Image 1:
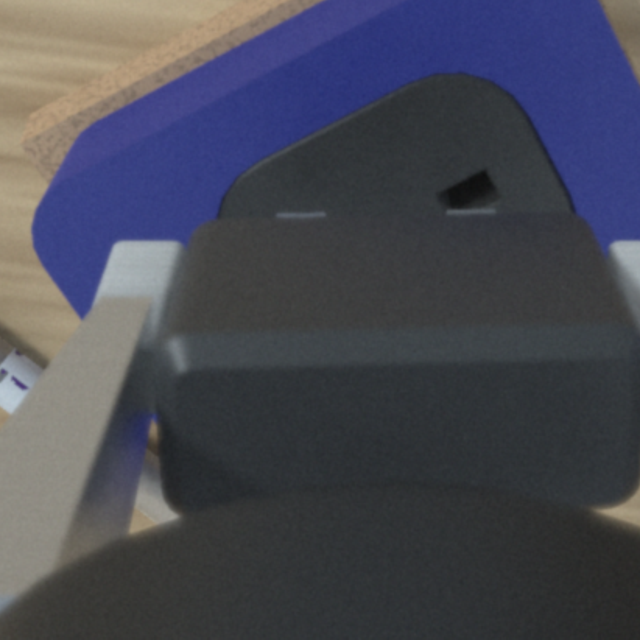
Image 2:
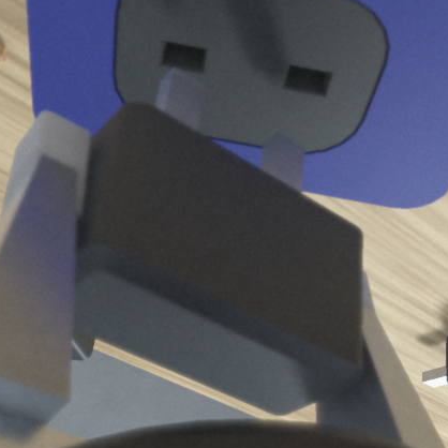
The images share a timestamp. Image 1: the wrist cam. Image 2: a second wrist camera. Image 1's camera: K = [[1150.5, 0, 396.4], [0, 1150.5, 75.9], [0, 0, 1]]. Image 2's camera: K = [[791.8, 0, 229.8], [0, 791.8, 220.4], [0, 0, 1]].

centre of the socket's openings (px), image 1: (398, 232)
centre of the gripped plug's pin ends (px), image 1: (386, 224)
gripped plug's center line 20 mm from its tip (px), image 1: (392, 297)
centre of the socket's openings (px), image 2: (245, 69)
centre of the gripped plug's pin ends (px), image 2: (235, 113)
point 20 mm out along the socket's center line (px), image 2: (233, 151)
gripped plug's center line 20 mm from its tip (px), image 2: (222, 202)
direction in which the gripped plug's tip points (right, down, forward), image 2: [0.11, -0.78, 0.61]
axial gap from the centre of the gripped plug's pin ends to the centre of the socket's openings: 6 mm
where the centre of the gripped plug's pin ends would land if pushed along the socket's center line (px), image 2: (239, 89)
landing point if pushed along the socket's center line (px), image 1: (384, 203)
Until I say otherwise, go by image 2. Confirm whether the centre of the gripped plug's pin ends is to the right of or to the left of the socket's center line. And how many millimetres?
1 mm left
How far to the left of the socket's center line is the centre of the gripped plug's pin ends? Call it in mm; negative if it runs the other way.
1
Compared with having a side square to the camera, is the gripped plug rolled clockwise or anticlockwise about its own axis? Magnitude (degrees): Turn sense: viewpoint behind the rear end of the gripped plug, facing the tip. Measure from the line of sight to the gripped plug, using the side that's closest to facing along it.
31° clockwise
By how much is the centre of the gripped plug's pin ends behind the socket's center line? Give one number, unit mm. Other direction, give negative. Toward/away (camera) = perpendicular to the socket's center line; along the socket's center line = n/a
5
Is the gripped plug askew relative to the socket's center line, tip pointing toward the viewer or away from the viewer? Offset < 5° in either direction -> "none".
none
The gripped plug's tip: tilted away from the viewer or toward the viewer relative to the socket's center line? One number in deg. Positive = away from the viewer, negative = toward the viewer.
-1
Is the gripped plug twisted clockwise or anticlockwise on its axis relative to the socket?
clockwise
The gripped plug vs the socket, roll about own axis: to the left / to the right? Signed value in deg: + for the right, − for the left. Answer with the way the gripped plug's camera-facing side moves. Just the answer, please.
28
